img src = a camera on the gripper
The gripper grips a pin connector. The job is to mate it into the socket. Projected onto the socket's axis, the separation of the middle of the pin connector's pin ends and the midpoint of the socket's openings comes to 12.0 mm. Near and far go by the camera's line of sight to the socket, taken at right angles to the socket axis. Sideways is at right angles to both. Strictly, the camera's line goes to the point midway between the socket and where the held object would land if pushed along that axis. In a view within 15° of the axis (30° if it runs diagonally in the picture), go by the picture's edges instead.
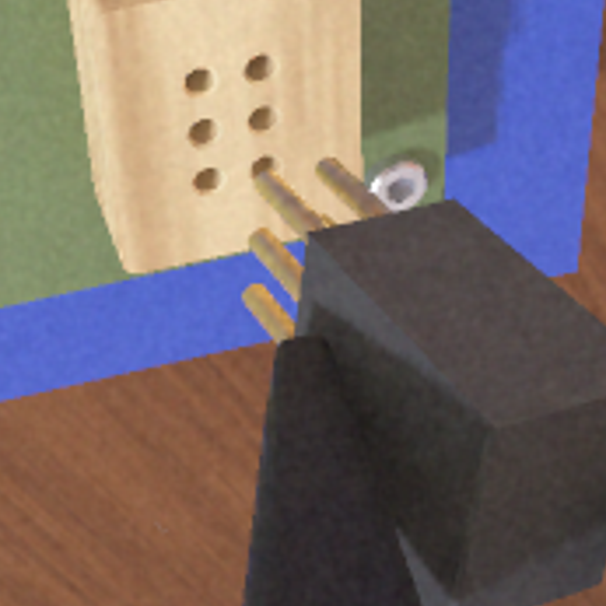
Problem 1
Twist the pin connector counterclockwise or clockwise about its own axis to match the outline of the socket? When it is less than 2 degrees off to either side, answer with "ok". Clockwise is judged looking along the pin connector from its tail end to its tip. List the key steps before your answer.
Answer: Across its tip, its midline runs from (251, 240) to (327, 223)
Matched to the socket, that would run from (251, 246) to (327, 218)
So it's rolled about 9° clockwise
So: Counterclockwise
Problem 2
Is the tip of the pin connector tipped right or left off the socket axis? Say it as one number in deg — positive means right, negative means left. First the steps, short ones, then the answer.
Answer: Tip at (289, 232)
20 mm back along its center line: (469, 424)
If it were straight, that would be at (413, 445)
The difference has a component of 60.0 px right
At about 16.86 px/mm, that's 60.0 / 16.86 = 3.6 mm
Its tail end leans asin(3.6 / 20) = 10° that way, so its tip points left
So: -10
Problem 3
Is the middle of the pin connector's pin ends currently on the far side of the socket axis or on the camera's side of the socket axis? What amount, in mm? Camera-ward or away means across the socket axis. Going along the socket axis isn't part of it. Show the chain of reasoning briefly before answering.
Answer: Tip at (289, 232), socket at (234, 127)
Gap along the axis ≈ 12.0 mm
Pushed straight in, it lands at (236, 140)
Its miss has a component of 12.4 px away from the camera
Scale that way ≈ 9.48 px/mm
Offset = 12.4 / 9.48 = 1.3 mm
So: 1.3 mm to the far side
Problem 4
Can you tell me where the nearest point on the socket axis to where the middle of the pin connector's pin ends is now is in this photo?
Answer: (288, 217)
